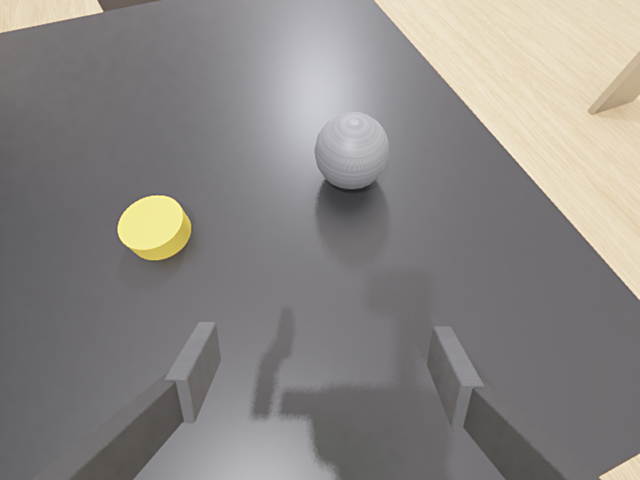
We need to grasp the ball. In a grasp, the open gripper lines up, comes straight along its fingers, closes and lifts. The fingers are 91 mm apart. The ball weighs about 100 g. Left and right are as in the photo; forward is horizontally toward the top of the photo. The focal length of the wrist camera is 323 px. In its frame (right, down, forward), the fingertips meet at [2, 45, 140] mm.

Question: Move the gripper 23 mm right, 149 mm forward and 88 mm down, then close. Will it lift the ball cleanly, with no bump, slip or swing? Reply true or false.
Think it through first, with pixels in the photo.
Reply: Open fingertips: [296, 188] and [399, 190]
Their height above the table: 27 mm
Way in: clear.
The fingers overlap it by 3 mm from their tips.
They meet a corner or a slope.
That's too steep for friction to hold.
Answer: false

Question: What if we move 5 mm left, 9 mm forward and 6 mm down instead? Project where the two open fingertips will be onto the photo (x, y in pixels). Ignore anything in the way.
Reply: [214, 324] and [411, 328]

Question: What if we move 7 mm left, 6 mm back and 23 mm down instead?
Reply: [217, 363] and [403, 367]

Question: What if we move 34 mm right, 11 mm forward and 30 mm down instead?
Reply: [300, 330] and [473, 333]

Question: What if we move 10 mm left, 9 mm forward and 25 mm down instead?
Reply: [216, 334] and [392, 337]
